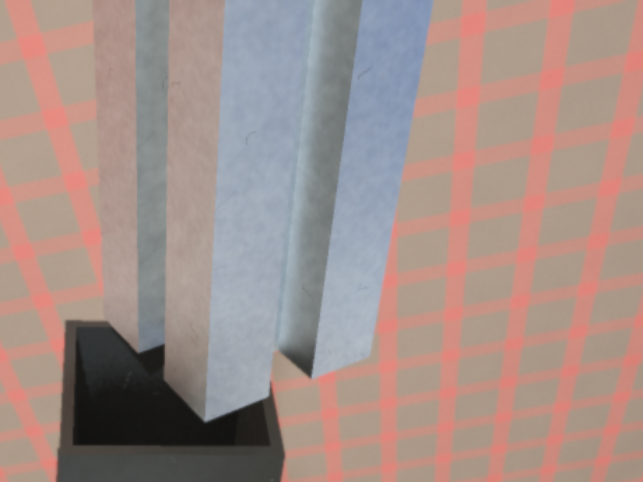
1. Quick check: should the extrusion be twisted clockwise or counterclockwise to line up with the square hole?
clockwise
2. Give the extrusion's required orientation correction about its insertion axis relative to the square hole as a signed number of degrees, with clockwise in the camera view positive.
29°
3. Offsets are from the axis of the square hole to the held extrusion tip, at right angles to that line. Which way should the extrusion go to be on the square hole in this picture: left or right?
left
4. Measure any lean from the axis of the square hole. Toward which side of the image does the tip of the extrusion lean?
Right
